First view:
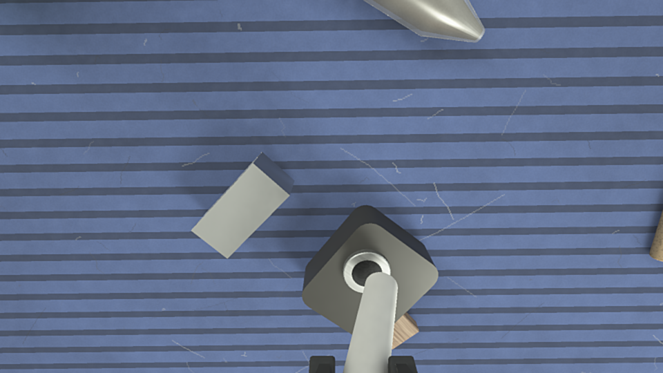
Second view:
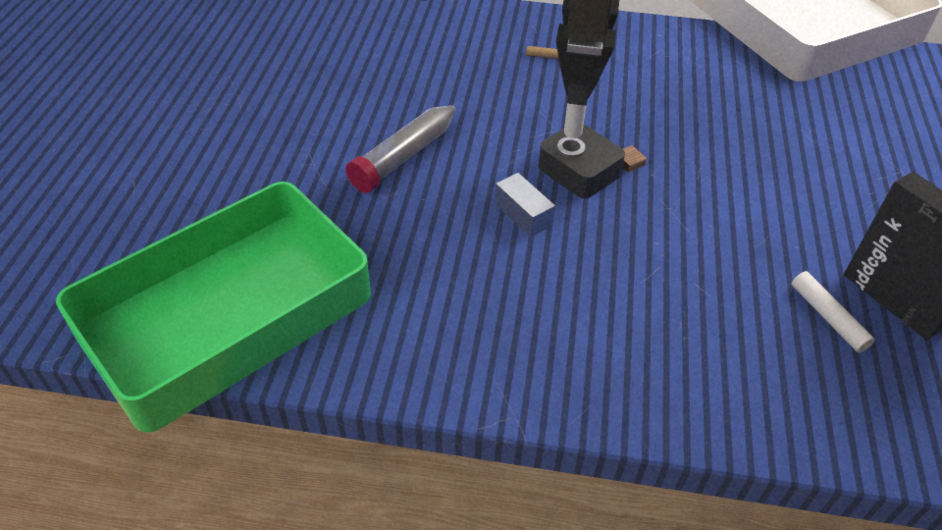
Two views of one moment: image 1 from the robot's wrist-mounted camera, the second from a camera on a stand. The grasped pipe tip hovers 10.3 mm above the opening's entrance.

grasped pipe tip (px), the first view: (381, 286)
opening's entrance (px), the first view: (367, 273)
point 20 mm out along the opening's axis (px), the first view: (371, 300)
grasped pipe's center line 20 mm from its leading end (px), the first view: (376, 315)
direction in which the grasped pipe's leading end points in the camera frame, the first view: [0.23, -0.31, 0.92]
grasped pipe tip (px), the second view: (573, 131)
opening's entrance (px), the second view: (571, 145)
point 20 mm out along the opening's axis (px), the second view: (574, 125)
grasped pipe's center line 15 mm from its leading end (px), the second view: (574, 119)
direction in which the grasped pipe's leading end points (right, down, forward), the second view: [0.03, 0.48, 0.88]
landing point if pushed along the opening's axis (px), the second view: (571, 141)
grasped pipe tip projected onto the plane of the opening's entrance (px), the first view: (378, 273)

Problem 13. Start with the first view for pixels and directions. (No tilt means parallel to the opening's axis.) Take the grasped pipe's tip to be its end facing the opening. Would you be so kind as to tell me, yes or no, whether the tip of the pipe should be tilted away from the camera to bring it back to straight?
No

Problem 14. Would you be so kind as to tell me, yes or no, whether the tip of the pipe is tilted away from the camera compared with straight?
Yes

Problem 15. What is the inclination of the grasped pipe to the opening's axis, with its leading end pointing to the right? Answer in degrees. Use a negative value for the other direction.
13

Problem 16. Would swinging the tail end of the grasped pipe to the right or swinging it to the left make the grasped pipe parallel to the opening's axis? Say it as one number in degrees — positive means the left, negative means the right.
-13

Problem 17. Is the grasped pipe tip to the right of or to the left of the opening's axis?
right

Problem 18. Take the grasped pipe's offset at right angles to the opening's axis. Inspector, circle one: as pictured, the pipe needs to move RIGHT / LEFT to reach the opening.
Left
